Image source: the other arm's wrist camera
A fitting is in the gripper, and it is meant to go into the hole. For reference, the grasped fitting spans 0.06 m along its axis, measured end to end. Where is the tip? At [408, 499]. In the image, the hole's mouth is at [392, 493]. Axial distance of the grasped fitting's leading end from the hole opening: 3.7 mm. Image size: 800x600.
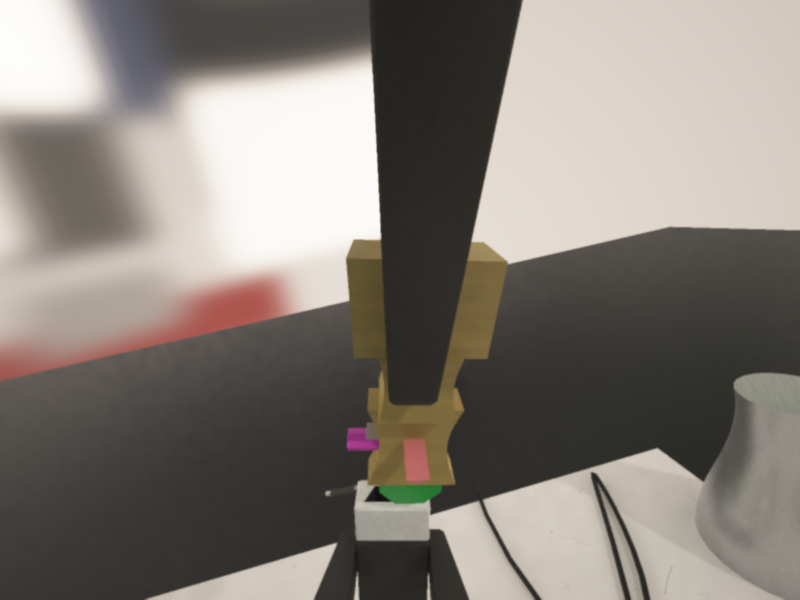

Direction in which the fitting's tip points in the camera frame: [-0.03, 0.93, 0.36]
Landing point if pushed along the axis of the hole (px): [408, 511]
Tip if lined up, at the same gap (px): [392, 481]
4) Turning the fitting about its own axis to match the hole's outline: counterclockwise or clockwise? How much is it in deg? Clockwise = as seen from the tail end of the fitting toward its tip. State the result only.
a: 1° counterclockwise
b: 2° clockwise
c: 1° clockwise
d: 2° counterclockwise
b
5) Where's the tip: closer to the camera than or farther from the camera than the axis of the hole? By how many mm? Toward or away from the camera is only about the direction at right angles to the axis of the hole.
Closer, 5.3 mm
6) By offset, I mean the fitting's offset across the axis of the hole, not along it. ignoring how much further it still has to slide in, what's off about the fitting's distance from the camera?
it's too close
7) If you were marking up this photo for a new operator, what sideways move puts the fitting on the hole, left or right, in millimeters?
Left, 4.0 mm
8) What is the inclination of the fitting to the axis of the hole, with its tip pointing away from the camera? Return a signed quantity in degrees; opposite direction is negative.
4
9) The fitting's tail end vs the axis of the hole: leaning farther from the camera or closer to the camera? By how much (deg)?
Closer, 4°
